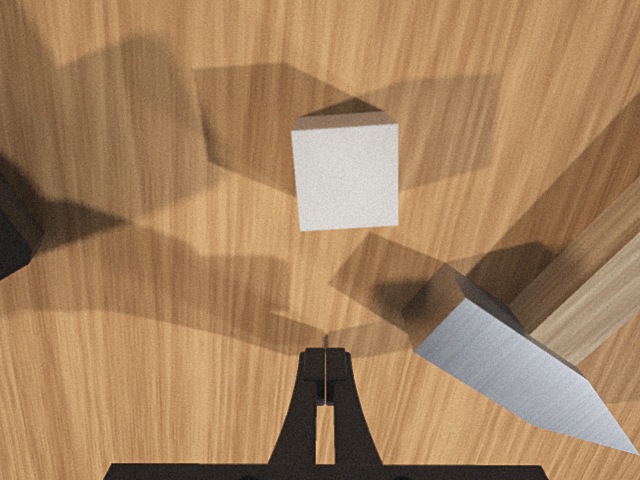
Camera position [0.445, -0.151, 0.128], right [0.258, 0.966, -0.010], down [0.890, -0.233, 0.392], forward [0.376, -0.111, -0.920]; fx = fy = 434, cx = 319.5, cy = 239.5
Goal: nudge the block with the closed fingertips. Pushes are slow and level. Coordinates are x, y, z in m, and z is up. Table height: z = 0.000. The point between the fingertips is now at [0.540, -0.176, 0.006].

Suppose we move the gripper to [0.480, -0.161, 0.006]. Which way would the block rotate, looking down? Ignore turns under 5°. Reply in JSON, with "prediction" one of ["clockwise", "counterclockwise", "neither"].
{"prediction": "clockwise"}

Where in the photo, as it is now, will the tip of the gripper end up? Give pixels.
[321, 188]

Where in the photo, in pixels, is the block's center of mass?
[344, 168]

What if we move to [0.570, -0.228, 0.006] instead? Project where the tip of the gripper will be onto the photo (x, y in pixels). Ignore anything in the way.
[214, 448]
